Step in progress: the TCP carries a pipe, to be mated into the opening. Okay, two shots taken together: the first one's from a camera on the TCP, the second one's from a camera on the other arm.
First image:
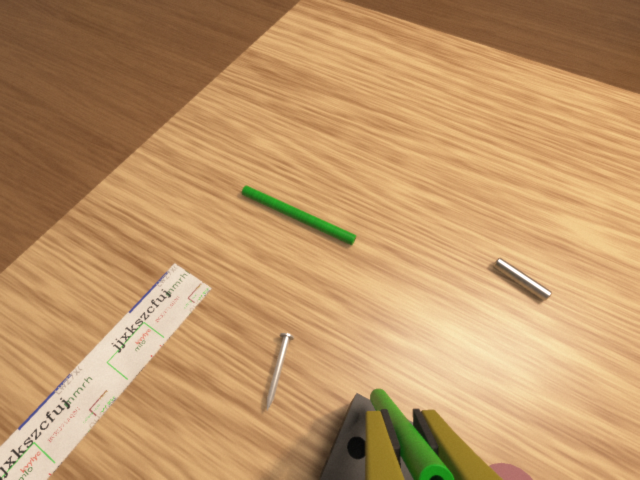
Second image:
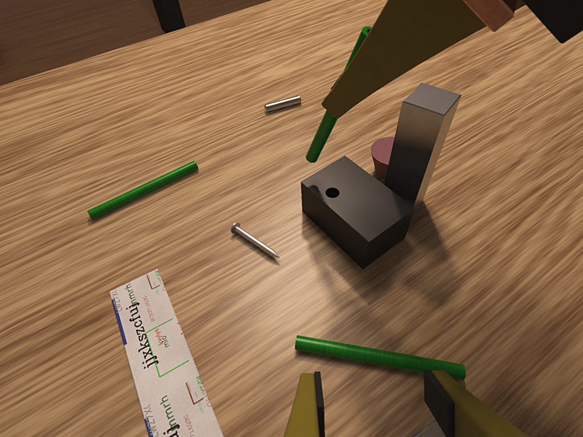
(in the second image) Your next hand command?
Tilt the pipe's tail end 17 degrees to the left and 10 degrees further from the camera, pivoting on its tip. Move the pipe 15.6 mm to the right and 16.9 mm nearer to the camera. Then guide it straight in.
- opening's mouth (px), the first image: x=357, y=447
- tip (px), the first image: x=378, y=397
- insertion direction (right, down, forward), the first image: [-0.01, 0.51, 0.86]
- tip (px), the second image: x=311, y=157
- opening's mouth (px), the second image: x=332, y=192
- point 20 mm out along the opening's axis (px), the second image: x=333, y=172
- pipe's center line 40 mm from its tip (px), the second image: x=329, y=119
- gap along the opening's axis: 18.3 mm
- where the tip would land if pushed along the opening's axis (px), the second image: x=311, y=176
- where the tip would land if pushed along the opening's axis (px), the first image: x=373, y=403
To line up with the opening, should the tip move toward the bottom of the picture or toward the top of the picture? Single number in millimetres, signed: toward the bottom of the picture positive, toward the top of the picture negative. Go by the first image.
20.8
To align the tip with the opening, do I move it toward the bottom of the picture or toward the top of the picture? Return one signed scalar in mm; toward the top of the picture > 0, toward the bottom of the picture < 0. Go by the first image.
-20.8
